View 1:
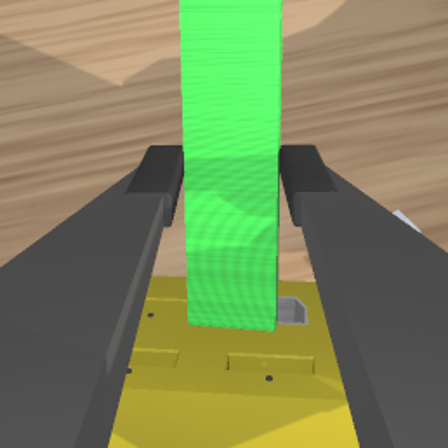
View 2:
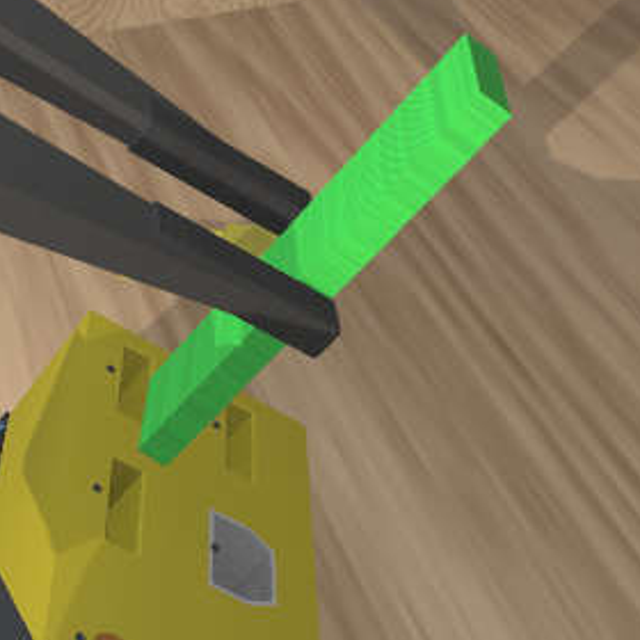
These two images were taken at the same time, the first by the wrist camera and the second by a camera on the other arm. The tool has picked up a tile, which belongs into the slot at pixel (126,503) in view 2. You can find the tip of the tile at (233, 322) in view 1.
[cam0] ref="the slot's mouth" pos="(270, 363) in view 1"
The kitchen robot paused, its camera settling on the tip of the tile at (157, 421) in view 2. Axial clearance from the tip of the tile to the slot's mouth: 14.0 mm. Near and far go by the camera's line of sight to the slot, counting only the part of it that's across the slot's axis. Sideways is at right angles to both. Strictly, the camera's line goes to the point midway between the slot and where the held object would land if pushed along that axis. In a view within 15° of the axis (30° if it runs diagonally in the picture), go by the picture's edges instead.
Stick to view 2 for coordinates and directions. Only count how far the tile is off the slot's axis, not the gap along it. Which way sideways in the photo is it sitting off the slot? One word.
left

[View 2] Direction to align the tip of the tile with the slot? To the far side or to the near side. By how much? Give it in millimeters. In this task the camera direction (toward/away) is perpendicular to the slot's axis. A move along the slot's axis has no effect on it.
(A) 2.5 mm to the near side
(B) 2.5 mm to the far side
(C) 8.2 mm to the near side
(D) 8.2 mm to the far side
C

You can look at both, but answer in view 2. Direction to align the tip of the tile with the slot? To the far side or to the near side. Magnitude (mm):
near side, 8.2 mm

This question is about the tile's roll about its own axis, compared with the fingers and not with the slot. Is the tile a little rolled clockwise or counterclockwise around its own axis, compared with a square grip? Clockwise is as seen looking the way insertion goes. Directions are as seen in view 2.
clockwise

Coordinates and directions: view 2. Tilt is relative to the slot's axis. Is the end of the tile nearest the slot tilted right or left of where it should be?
left

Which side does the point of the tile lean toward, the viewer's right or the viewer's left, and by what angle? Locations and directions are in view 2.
The viewer's left, 2°

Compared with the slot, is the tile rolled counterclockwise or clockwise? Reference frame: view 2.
clockwise

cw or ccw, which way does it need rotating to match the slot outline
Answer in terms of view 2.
ccw
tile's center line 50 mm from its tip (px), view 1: (232, 142)
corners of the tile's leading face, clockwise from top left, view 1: (193, 312), (277, 319), (275, 332), (188, 325)
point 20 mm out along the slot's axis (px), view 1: (270, 299)
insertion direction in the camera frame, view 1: [0.01, 0.95, 0.30]
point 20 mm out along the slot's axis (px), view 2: (182, 441)
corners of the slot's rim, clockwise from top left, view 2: (115, 456), (143, 470), (137, 553), (107, 538)
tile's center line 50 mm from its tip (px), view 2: (321, 248)
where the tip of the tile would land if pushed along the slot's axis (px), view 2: (119, 464)
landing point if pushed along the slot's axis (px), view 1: (233, 366)
